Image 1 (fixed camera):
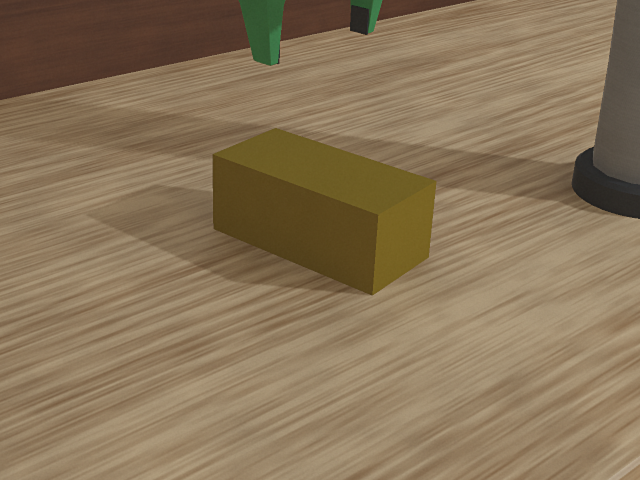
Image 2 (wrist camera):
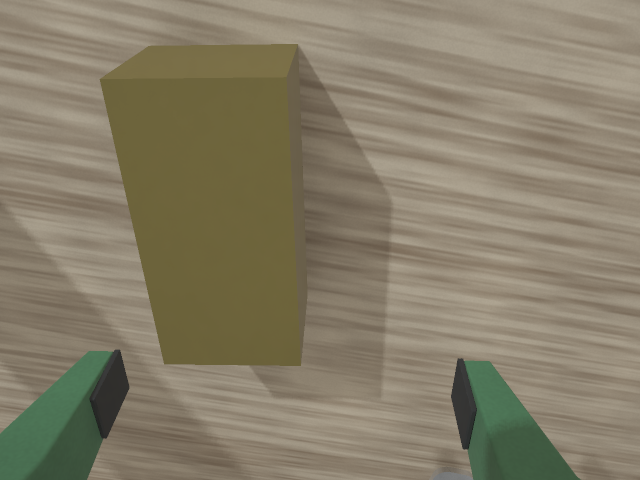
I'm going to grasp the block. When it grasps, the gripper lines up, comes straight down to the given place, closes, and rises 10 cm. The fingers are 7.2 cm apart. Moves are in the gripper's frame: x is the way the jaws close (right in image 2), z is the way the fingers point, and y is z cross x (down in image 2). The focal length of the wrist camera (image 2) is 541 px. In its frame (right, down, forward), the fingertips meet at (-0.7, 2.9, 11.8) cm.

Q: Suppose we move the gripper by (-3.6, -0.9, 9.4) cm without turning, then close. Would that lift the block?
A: Yes.
